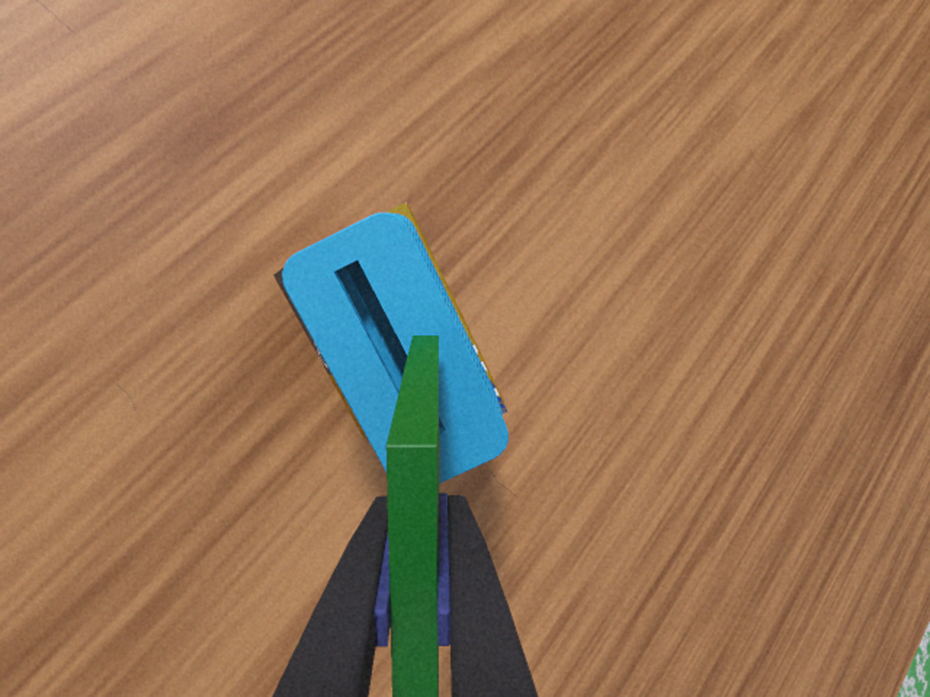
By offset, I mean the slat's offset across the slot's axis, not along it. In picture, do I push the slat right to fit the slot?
No

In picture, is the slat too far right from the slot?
Yes

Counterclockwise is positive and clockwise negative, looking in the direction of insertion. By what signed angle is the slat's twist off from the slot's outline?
-26°

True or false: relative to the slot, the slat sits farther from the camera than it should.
True
